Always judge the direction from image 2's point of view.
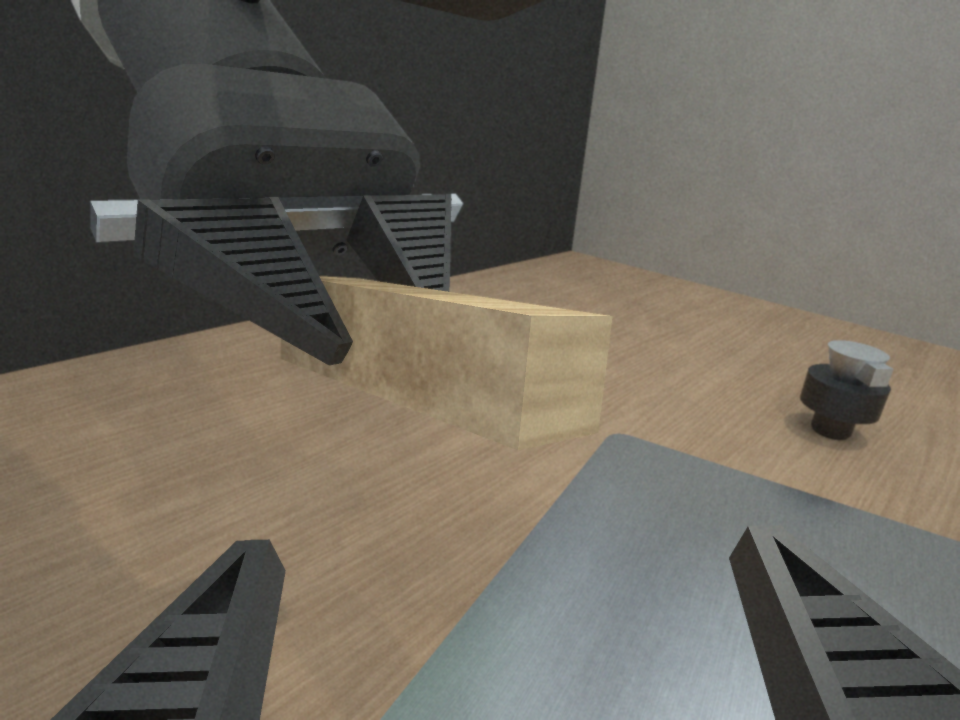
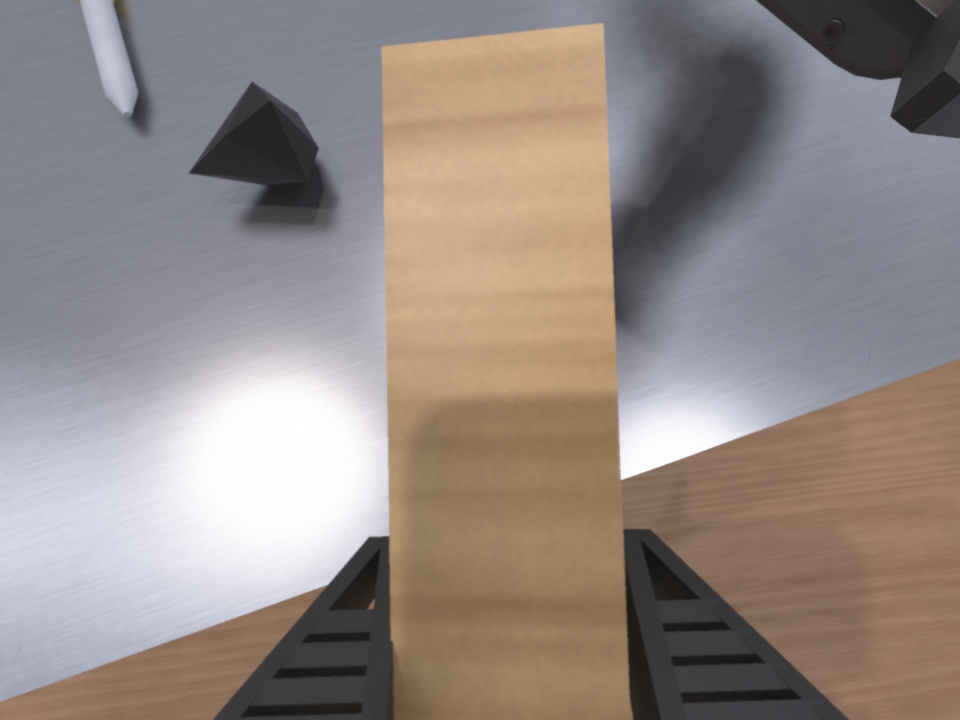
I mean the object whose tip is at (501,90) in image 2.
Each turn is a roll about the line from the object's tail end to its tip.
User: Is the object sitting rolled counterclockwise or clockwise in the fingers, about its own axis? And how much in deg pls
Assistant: 9 deg counterclockwise
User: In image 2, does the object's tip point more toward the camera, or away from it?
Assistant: away
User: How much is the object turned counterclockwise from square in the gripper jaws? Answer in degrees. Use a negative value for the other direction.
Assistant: 9
